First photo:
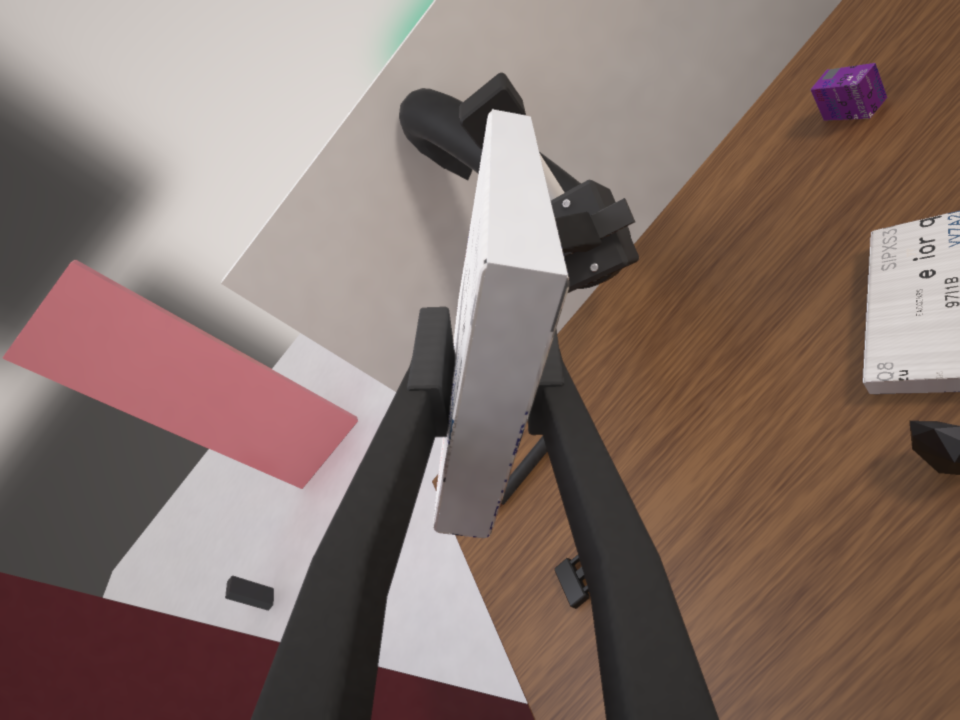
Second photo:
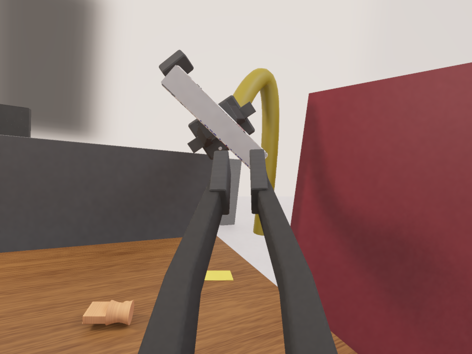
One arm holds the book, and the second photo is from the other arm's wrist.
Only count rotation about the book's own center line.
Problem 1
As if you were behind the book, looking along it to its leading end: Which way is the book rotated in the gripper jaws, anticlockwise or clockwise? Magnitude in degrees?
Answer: 13° clockwise
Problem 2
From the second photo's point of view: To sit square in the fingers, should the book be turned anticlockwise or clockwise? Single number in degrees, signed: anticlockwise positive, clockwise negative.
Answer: -13
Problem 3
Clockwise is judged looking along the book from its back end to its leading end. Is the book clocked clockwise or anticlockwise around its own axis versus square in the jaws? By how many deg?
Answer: 13° clockwise
